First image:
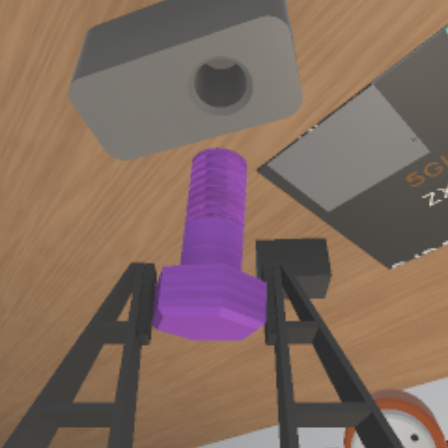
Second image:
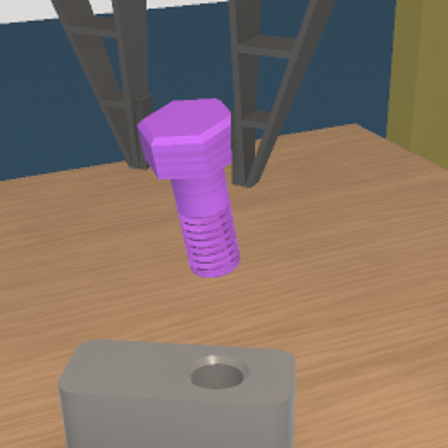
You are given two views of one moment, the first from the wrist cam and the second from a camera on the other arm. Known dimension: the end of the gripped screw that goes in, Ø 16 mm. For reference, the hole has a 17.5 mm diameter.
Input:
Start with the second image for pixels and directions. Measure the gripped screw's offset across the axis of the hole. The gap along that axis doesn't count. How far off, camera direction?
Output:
1.2 mm too far from the camera.

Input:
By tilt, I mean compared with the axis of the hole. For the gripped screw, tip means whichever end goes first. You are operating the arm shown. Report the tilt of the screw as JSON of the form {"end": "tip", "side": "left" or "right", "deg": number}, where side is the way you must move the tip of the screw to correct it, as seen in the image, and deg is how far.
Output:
{"end": "tip", "side": "left", "deg": 8}

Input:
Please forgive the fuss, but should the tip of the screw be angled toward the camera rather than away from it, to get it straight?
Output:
Yes

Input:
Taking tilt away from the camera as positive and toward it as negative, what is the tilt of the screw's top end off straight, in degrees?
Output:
-8°

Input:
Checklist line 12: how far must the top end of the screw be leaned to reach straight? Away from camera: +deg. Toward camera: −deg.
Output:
8°
